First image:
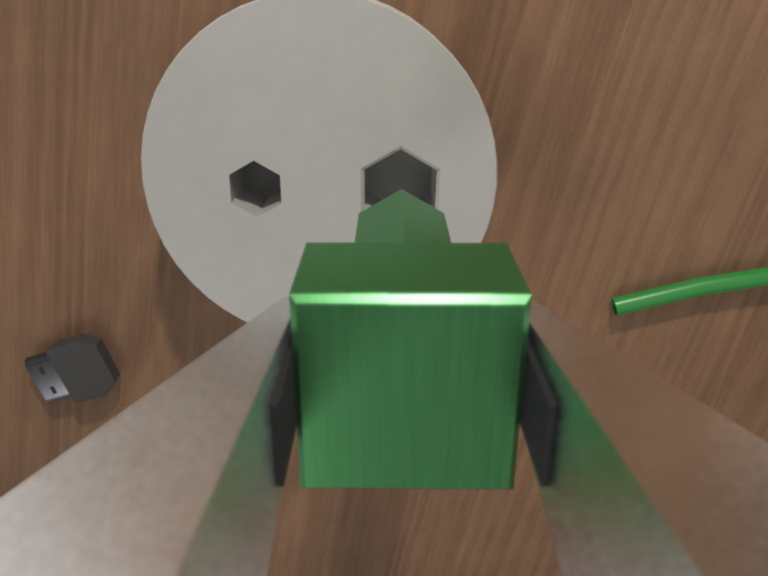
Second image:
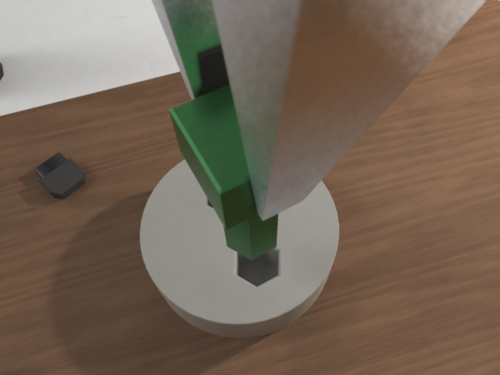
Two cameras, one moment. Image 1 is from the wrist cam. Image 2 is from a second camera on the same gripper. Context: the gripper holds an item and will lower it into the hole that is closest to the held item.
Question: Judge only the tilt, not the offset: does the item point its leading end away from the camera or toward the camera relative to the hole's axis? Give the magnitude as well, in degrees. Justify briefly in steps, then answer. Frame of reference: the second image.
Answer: Leading end at (252, 234)
50 mm back along its center line: (248, 174)
If it were straight, that would be at (248, 175)
The difference has a component of 1.3 px away from the camera
At about 2.42 px/mm, that's 1.3 / 2.42 = 0.5 mm
Its rear end leans asin(0.5 / 50) = 1° that way, so its leading end points toward the camera
Answer: toward, 1°

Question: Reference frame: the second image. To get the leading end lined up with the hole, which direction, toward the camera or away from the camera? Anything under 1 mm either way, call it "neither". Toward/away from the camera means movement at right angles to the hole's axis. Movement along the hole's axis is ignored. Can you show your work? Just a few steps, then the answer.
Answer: The second image: leading end at (252, 234), hole at (257, 262)
The first image: leading end at (401, 234), hole at (400, 191)
Let g be the gap along the axis, d the offset away from the second image's camera, and s the offset to the right in the second image
s ≈ -1.8 mm
In the second image it looks 12.2 mm out along the axis: 0.36 g + 0.93 d + 0.01 s = 12.2
In the first image it looks 11.2 mm out along the axis: 0.27 g - 0.5 d - 0.82 s = 11.2
Solving: g = 35.1 mm, d = -0.5 mm
Answer: neither

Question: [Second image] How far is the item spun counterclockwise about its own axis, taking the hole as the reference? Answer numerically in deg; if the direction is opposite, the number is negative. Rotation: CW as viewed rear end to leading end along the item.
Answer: 1

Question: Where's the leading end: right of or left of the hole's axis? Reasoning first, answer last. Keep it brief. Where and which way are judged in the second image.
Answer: Leading end at (252, 234), hole at (257, 262)
Gap along the axis ≈ 35.2 mm
Pushed straight in, it lands at (253, 263)
Its miss has a component of 3.5 px left
Scale that way ≈ 1.94 px/mm
Offset = 3.5 / 1.94 = 1.8 mm
Answer: left
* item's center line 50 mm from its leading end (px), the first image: (404, 320)
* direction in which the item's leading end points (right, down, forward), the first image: [0.01, -0.39, 0.92]
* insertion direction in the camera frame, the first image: [0.00, -0.40, 0.92]
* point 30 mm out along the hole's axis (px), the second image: (256, 238)
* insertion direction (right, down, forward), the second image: [0.03, 0.51, 0.86]
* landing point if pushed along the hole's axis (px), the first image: (398, 196)

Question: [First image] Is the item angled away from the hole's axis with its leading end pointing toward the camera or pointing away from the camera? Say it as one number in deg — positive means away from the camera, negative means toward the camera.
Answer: 0

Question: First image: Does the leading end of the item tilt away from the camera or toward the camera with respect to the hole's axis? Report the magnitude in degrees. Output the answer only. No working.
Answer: 0°
